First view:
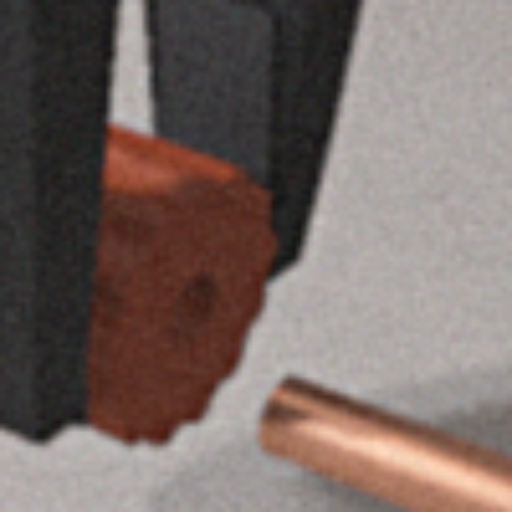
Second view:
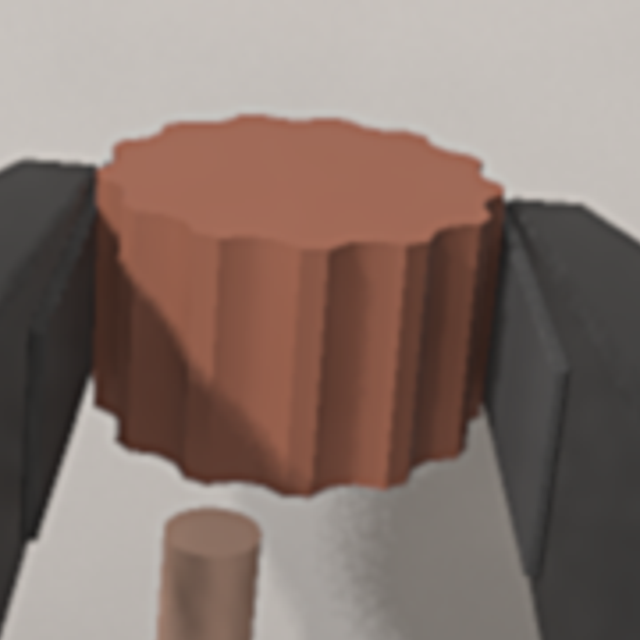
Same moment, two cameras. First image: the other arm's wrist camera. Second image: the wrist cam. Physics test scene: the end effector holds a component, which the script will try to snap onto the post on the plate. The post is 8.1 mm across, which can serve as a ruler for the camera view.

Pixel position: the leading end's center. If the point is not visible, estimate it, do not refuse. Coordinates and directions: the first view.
(193, 311)
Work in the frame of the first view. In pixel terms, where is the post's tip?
(281, 414)
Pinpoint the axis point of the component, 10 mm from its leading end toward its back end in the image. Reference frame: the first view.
(112, 278)
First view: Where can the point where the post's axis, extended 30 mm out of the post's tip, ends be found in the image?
(38, 322)
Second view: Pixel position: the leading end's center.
(288, 396)
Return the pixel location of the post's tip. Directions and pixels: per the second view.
(212, 531)
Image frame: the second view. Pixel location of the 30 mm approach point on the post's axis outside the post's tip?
(240, 177)
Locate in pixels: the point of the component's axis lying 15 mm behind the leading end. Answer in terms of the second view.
(300, 212)
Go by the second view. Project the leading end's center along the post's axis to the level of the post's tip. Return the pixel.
(273, 561)
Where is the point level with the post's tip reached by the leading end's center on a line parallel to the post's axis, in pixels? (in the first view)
(312, 354)
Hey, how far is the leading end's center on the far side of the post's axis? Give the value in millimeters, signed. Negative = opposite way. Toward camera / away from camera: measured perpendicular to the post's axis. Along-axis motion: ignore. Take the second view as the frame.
-4.2
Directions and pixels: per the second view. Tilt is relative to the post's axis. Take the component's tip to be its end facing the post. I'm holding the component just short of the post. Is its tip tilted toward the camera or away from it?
Away from the camera.
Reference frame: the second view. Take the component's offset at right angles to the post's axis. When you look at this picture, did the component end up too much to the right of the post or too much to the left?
right
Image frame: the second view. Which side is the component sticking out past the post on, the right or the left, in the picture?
right
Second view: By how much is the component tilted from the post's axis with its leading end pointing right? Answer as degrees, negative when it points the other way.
1
